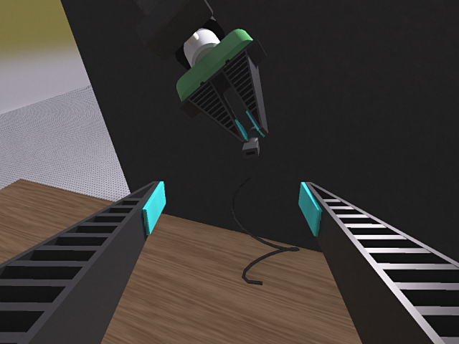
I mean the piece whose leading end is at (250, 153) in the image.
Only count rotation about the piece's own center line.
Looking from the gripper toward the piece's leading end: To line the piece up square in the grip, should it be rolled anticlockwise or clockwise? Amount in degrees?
clockwise, 26°
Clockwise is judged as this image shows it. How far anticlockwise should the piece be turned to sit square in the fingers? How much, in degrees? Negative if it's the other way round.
+26
